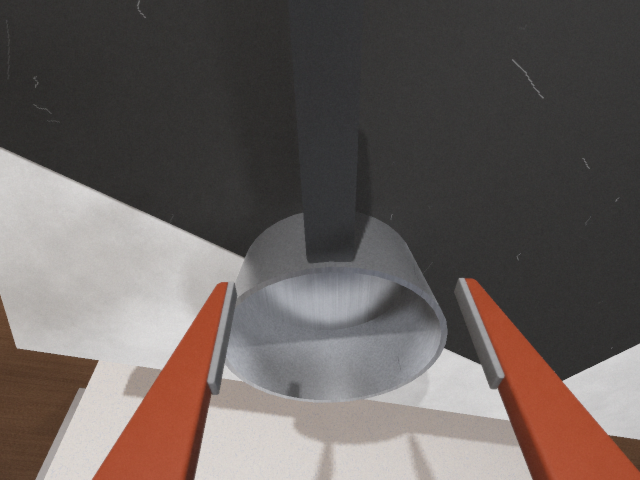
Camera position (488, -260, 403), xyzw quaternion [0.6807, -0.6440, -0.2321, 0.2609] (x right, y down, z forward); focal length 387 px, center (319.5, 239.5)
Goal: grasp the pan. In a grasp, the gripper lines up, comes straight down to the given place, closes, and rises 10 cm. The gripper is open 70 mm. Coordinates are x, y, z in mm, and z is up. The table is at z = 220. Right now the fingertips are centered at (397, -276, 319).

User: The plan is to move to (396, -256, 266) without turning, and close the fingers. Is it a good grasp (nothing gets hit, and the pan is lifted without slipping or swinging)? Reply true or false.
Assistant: false
